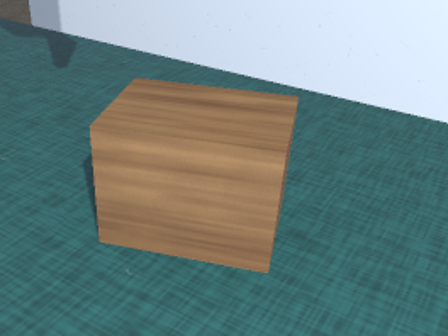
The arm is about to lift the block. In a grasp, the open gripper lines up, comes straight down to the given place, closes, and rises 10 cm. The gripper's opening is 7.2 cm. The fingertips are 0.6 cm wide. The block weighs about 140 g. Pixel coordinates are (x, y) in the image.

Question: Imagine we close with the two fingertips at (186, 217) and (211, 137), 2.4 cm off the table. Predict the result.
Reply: It's held firmly, and lifts cleanly.
